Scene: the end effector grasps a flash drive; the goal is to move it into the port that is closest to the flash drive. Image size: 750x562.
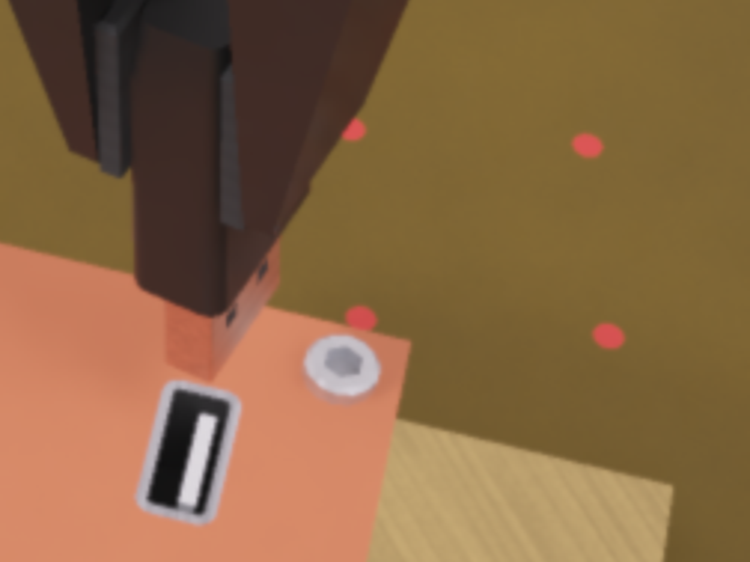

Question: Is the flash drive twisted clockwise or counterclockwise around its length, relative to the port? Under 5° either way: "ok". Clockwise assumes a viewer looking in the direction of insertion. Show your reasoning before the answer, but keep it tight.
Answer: Across its leading end, its midline runs from x=198, y=313 to x=246, y=334
Matched to the port, that would run from x=195, y=320 to x=248, y=328
So it's rolled about 18° clockwise
Answer: clockwise
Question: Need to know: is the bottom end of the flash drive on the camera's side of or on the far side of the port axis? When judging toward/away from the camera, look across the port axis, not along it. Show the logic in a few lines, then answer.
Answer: Leading end at x=222, y=324, port at x=189, y=451
Gap along the axis ≈ 11.4 mm
Pushed straight in, it lands at x=202, y=403
Its miss has a component of 50.3 px away from the camera
Scale that way ≈ 9.33 px/mm
Offset = 50.3 / 9.33 = 5.4 mm
Answer: far side
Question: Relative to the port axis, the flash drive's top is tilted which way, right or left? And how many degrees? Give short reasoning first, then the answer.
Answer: Leading end at x=222, y=324
30 mm back along its center line: x=224, y=89
If it were straight, that would be at x=283, y=89
The difference has a component of 56.3 px left
At about 13.15 px/mm, that's 56.3 / 13.15 = 4.3 mm
Its top leans asin(4.3 / 30) = 8° that way, so its leading end points right
Answer: left, 8°
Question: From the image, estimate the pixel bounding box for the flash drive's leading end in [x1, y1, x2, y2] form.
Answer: [163, 264, 280, 385]
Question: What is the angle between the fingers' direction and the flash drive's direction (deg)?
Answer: 0°
